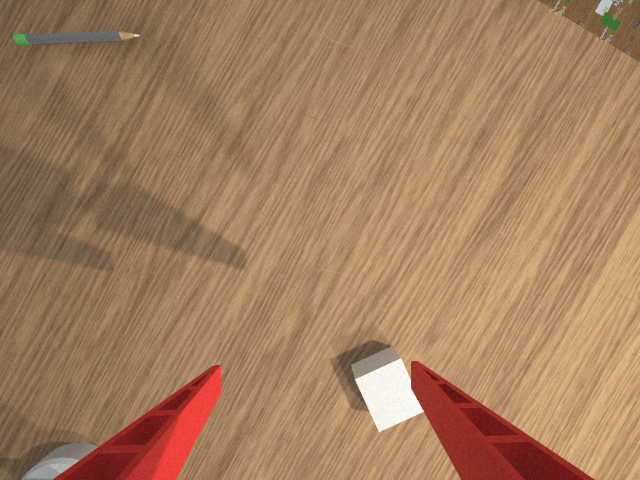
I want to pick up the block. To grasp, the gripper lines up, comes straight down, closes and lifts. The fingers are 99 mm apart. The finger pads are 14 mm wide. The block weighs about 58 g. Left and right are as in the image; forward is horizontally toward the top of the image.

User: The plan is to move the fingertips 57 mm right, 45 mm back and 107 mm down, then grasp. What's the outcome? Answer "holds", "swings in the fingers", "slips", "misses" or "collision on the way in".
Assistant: slips
